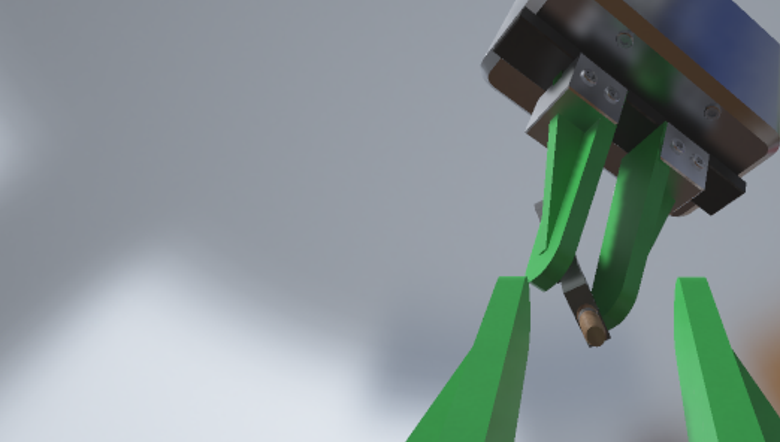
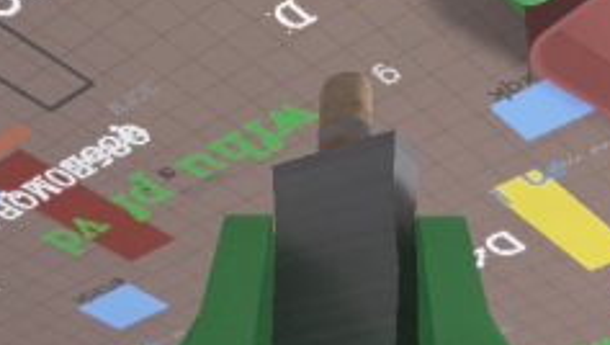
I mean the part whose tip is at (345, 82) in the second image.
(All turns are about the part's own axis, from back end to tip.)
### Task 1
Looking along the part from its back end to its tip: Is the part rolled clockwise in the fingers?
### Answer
No
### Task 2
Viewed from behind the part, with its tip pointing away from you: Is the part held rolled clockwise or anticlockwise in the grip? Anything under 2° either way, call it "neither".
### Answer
Anticlockwise
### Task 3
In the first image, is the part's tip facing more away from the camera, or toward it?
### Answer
Toward
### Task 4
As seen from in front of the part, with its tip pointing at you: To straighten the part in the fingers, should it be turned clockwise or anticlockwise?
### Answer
Anticlockwise
